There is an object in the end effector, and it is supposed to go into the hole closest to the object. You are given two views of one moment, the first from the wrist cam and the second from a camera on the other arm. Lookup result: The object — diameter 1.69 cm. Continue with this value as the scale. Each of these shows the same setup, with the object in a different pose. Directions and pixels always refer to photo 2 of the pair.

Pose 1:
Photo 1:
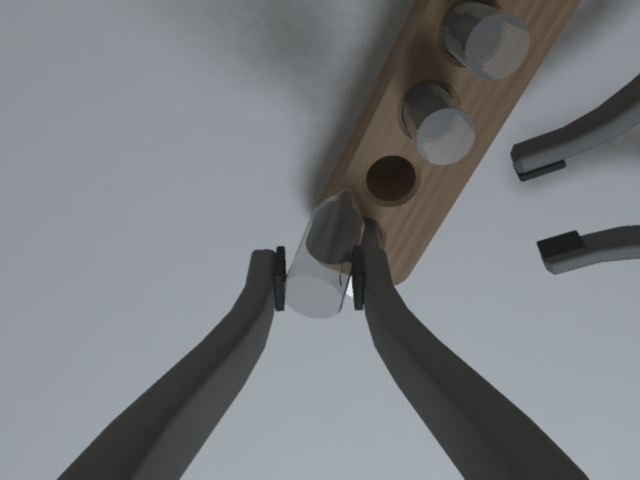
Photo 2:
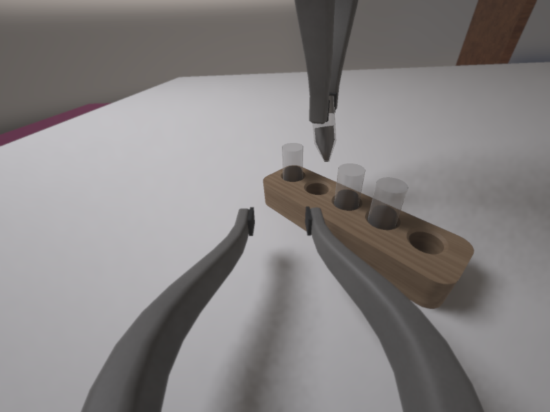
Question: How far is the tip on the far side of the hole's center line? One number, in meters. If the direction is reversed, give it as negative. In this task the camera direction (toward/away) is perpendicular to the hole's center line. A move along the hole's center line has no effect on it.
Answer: 0.0156
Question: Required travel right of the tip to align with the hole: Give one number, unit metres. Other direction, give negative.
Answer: -0.0058
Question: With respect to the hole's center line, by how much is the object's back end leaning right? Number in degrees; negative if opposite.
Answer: -8
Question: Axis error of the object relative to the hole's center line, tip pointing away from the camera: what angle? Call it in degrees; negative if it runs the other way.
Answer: -17
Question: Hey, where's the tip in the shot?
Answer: (326, 161)
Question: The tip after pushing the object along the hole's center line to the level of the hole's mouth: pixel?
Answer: (325, 177)
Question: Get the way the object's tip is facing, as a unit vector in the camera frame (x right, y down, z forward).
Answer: [0.14, 0.94, 0.31]
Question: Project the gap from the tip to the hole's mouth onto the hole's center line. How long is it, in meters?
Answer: 0.0144 m

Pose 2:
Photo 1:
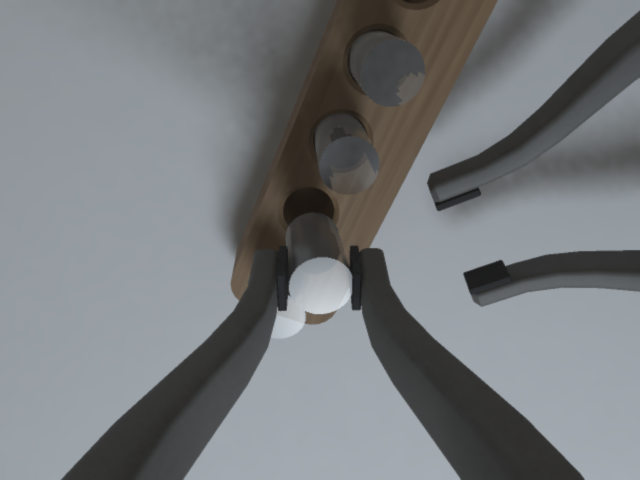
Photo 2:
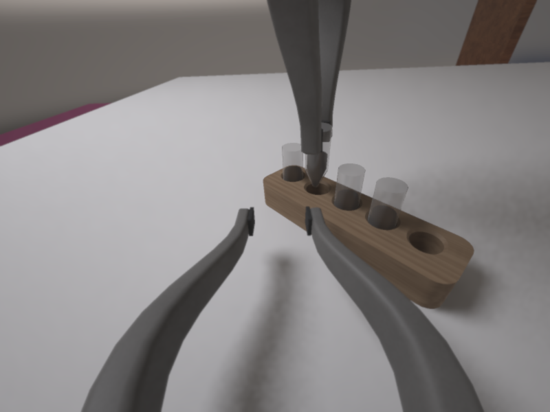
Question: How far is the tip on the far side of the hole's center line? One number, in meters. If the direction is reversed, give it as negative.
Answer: 0.0005
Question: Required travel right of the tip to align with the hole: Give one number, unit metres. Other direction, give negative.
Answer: 0.0017
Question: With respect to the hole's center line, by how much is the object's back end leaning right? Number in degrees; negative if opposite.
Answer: 1
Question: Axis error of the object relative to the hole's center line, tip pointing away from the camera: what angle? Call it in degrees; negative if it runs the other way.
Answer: 2
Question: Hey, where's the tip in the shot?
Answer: (315, 185)
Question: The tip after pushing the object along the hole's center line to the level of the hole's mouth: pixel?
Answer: (315, 186)
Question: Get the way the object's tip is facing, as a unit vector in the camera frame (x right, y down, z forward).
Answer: [0.04, 0.77, 0.63]
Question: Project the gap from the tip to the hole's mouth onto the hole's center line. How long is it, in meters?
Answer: 0.0012 m

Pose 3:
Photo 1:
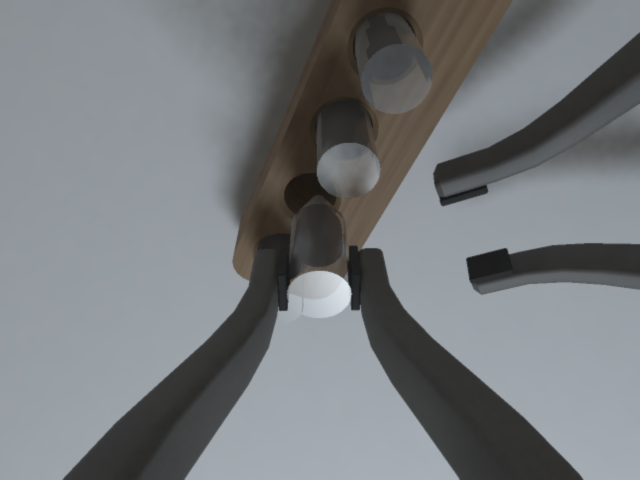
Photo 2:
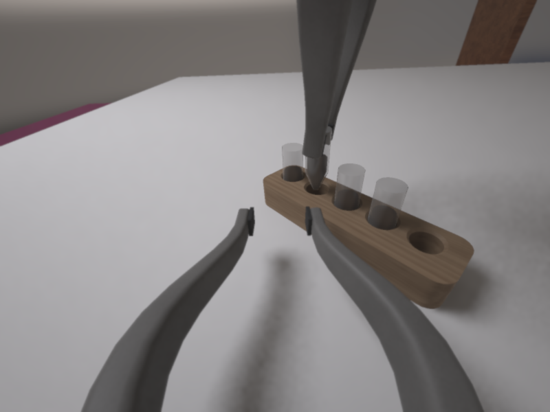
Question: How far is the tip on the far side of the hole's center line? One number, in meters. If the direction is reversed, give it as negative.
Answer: -0.0025
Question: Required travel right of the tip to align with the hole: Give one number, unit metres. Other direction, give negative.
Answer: 0.0013
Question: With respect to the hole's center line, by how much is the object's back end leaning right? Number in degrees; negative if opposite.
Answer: 0
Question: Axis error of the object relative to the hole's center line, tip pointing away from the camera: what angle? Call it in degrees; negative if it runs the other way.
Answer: 0
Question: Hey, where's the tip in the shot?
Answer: (315, 188)
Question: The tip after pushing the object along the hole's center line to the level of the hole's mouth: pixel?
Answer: (315, 188)
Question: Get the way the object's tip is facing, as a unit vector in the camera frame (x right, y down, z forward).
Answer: [0.05, 0.80, 0.60]
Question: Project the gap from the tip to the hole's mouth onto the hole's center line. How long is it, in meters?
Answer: 0.0001 m
